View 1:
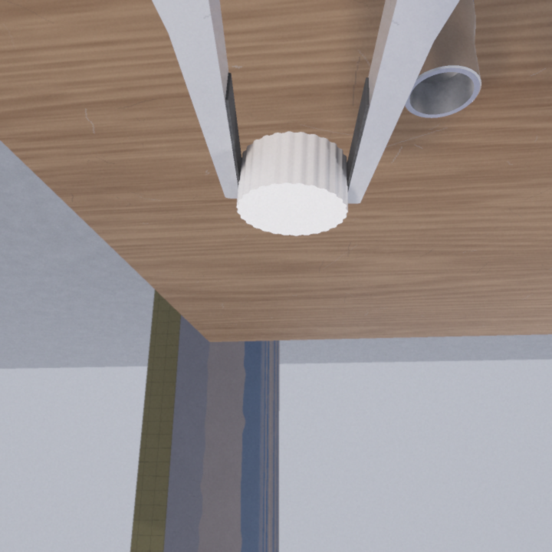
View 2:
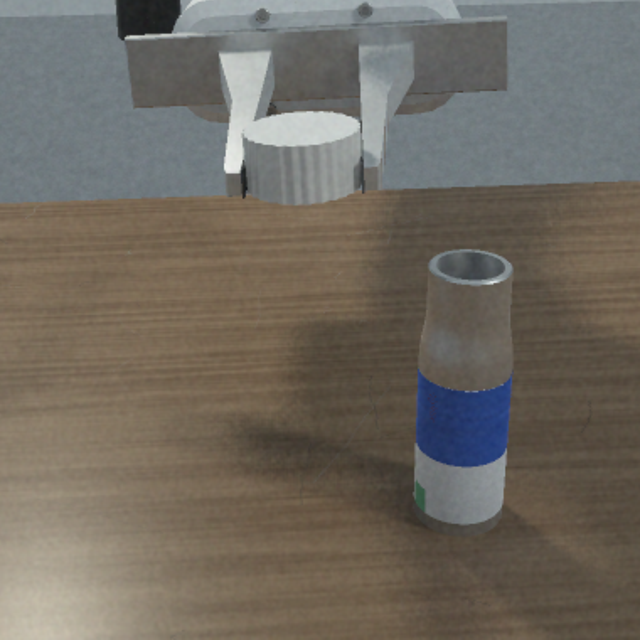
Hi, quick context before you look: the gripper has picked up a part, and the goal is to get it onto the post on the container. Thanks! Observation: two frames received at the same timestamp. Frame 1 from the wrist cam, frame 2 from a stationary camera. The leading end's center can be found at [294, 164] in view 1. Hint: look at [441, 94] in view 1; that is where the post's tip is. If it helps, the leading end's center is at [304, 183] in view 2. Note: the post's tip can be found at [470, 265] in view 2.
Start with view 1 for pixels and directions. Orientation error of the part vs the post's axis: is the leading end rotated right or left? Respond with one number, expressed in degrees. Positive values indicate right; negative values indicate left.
2.7

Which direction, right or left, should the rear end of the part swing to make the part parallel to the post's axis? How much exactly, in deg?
right, 2.7°

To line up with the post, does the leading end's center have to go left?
no

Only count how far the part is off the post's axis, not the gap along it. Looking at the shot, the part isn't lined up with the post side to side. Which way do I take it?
Right

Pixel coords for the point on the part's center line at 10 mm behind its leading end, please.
[292, 198]

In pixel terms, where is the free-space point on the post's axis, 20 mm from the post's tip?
[449, 156]

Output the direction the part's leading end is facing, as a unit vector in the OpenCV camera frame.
[0.05, -0.93, 0.35]

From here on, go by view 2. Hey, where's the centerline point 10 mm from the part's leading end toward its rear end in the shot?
[302, 144]

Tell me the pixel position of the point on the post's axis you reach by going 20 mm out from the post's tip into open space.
[474, 189]

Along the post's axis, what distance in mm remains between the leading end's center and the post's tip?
22 mm

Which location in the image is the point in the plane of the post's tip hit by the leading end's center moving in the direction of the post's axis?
[305, 266]

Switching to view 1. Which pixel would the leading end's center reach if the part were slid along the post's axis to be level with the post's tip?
[293, 97]
